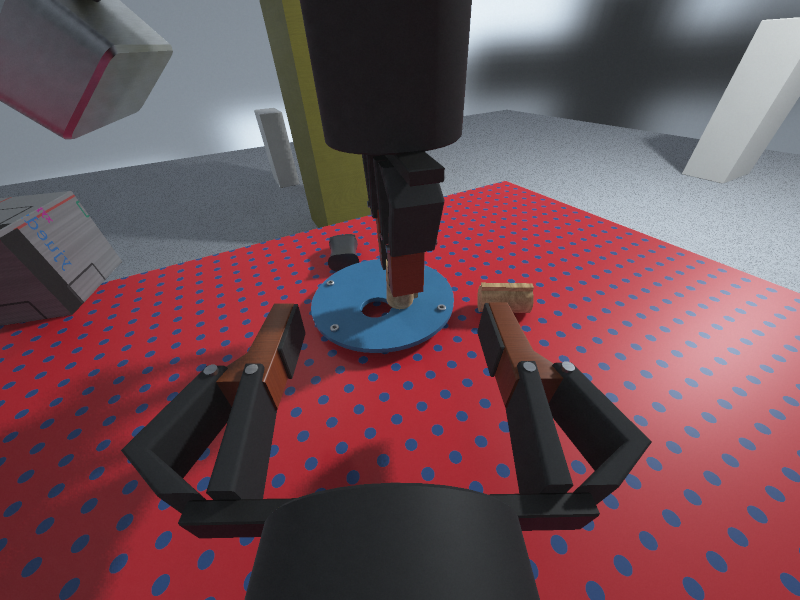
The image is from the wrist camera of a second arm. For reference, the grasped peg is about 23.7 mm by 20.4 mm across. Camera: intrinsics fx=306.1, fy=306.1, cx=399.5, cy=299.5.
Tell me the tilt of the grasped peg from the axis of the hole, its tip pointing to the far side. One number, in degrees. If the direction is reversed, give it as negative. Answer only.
+9
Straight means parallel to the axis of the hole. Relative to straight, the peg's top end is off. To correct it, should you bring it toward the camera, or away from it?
away
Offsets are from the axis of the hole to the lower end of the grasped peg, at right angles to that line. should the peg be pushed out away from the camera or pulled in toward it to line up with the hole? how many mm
pulled in toward the camera, 3 mm
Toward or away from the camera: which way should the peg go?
Toward the camera
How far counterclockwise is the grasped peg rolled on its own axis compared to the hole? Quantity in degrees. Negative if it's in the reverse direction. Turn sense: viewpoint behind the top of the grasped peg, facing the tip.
+4
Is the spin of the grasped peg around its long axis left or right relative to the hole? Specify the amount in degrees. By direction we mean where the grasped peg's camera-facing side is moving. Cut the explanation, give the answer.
4° right
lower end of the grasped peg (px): [399, 299]
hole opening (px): [376, 306]
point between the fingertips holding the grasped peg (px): [400, 275]
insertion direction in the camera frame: [0.04, 0.77, 0.63]
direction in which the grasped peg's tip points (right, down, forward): [-0.02, 0.66, 0.75]
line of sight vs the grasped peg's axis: 42°
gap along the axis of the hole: 3 mm
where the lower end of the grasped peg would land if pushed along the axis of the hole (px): [400, 302]
